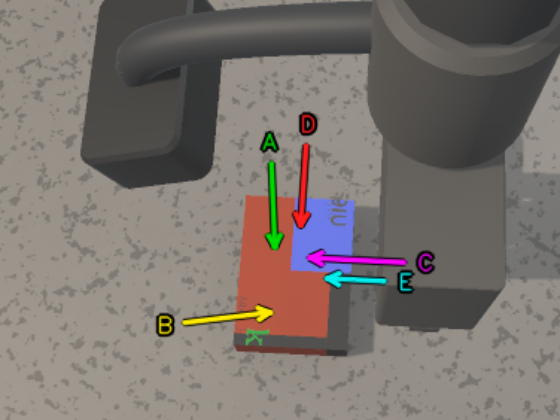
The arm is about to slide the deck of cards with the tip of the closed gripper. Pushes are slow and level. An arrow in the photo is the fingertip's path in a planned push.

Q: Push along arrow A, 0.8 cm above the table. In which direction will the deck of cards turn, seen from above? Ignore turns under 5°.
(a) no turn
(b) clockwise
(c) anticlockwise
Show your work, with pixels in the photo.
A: The push goes from [271, 163] to [274, 247].
In the photo, it goes mostly down.
The center of mass is at [296, 275].
The push's line passes left of the center of mass.
Pushing down, left of the center of mass, turns it counterclockwise.
Answer: c
